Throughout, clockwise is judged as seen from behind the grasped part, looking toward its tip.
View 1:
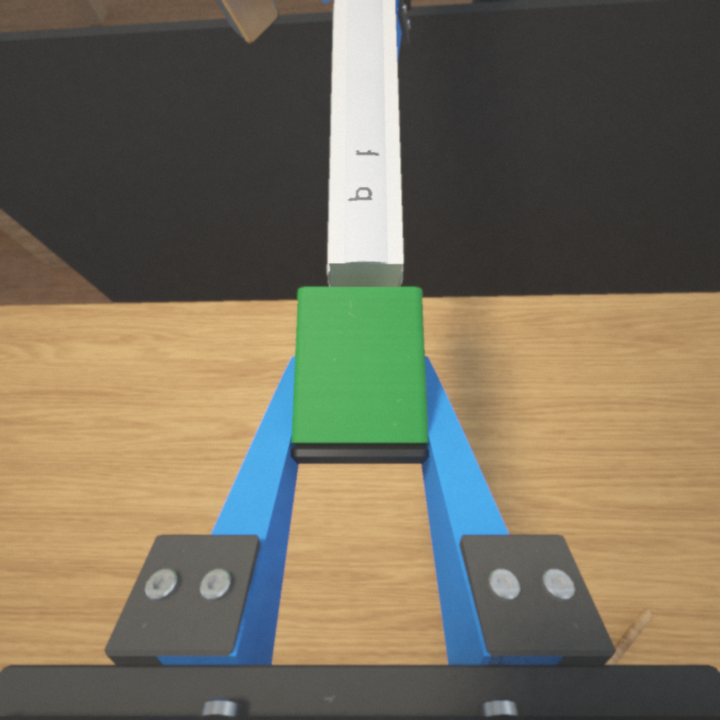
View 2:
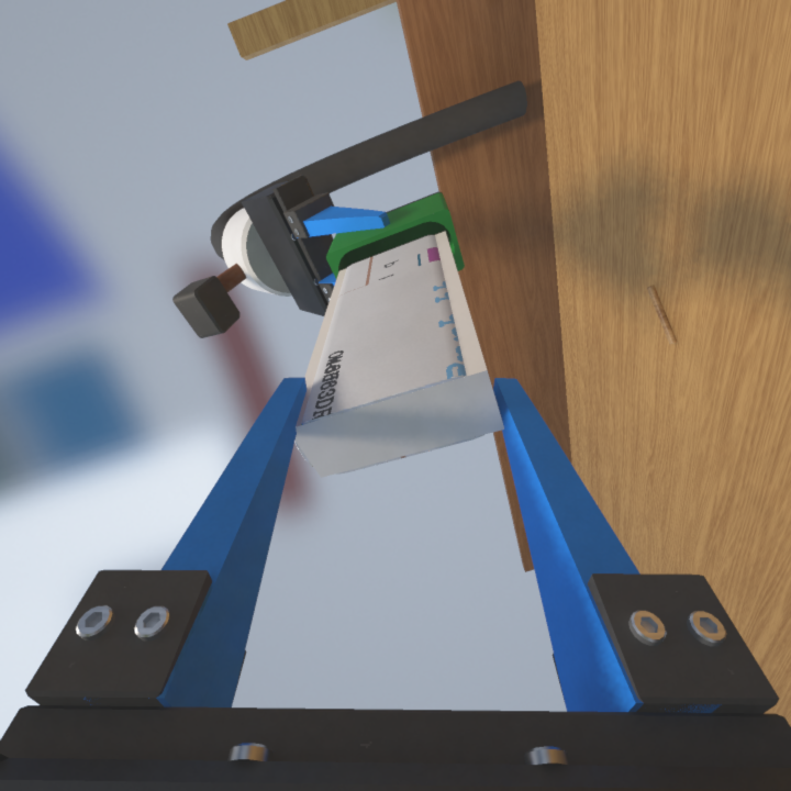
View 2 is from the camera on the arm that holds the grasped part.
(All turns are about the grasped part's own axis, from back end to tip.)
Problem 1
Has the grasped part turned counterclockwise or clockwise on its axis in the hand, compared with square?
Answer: counterclockwise
